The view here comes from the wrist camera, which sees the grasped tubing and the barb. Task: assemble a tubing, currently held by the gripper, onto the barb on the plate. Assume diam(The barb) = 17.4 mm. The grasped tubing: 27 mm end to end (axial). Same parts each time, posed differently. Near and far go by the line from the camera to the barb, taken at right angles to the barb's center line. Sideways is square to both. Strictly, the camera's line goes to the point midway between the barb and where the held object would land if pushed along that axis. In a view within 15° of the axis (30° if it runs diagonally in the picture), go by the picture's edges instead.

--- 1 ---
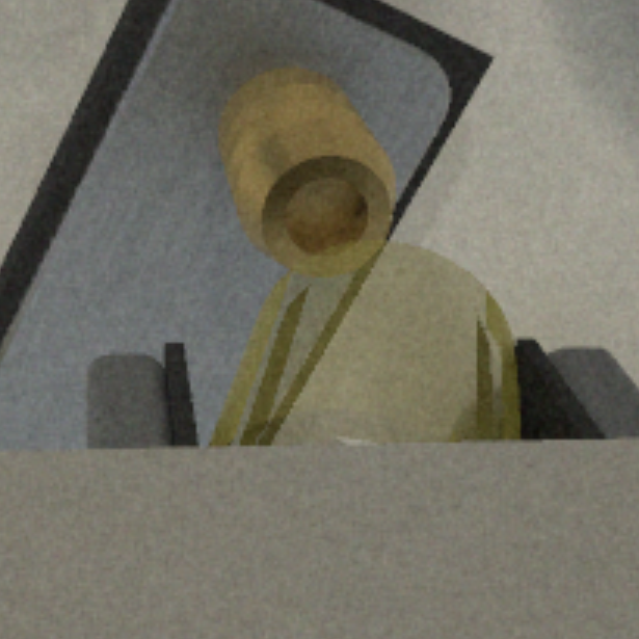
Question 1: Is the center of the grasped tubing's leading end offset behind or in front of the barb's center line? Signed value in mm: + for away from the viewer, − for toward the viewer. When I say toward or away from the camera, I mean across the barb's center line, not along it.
+2.2
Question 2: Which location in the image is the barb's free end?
[326, 217]
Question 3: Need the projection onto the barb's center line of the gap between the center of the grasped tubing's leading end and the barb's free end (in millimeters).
25.0

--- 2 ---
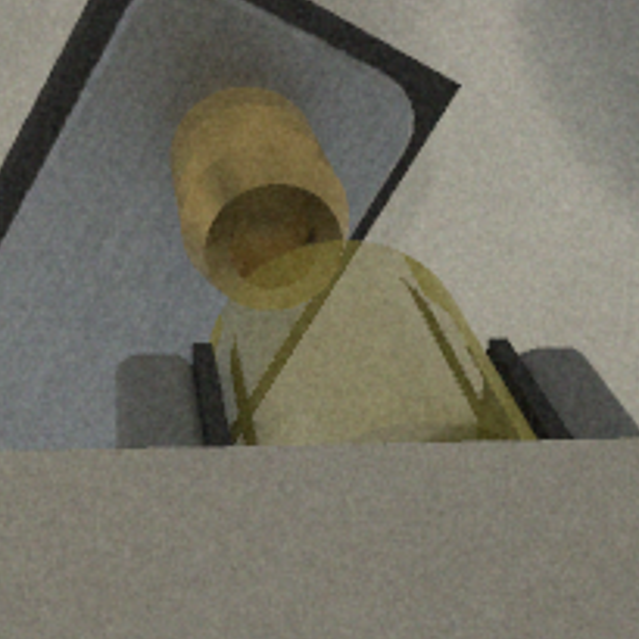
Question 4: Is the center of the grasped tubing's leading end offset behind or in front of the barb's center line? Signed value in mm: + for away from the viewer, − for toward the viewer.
+2.6
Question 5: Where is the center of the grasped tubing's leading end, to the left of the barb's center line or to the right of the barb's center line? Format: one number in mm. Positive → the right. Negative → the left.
+2.0
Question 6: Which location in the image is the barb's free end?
[273, 248]
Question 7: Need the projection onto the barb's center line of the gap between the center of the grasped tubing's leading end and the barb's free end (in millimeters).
18.5

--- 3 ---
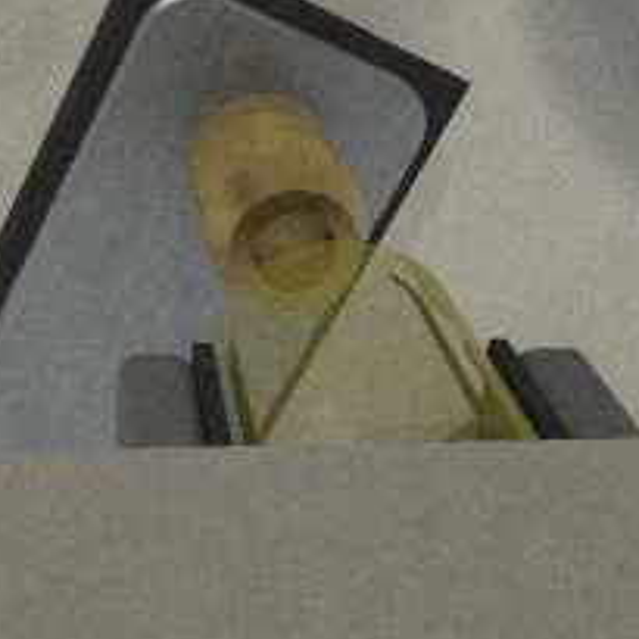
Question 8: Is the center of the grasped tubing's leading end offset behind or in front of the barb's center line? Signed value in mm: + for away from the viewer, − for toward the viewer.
0.0
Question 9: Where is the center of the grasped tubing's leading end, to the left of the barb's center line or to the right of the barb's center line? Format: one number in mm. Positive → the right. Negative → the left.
0.0
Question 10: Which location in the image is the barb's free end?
[294, 253]
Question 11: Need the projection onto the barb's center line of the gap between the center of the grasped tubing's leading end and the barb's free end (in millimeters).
21.0

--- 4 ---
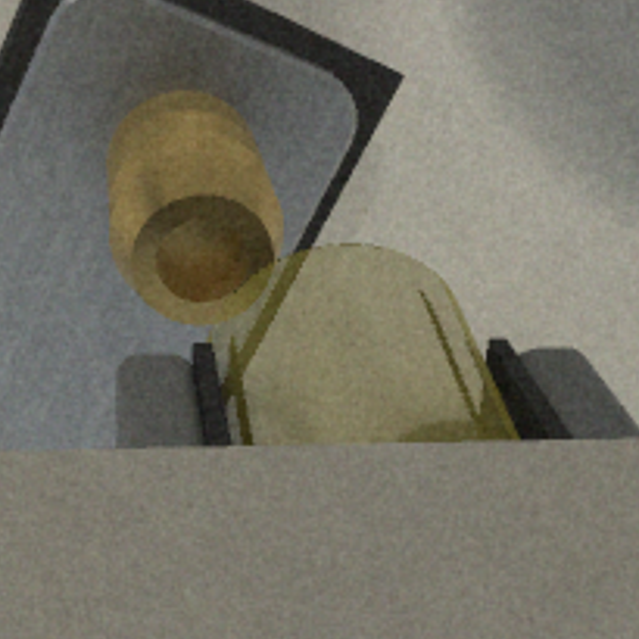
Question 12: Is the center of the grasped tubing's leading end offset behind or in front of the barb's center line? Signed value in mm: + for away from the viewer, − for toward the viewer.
+4.0
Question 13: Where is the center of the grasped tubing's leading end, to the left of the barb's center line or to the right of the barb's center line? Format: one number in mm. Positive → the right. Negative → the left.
+9.0
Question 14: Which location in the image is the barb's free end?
[202, 261]
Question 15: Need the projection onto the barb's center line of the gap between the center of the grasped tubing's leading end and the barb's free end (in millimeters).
15.0

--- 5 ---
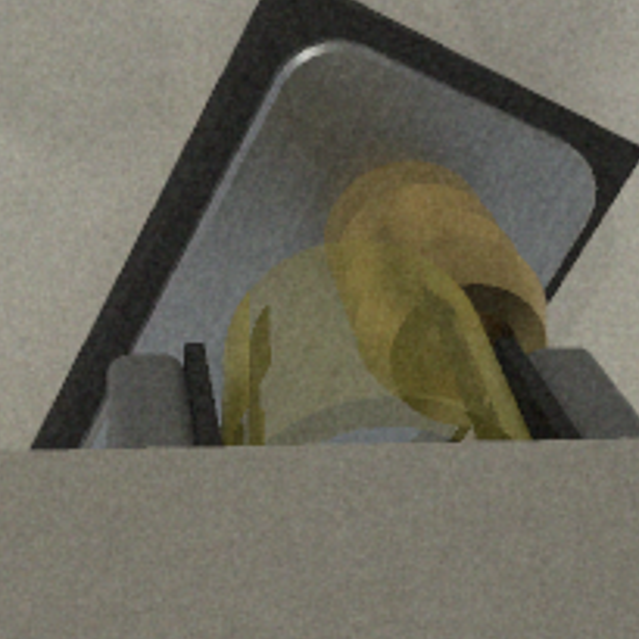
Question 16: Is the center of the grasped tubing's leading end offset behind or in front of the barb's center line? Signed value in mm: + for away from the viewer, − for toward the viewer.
-4.8
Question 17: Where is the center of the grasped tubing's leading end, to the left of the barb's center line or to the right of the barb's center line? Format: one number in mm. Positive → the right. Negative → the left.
-9.1
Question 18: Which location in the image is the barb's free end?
[468, 356]
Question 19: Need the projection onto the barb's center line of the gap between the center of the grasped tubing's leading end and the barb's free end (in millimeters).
1.6
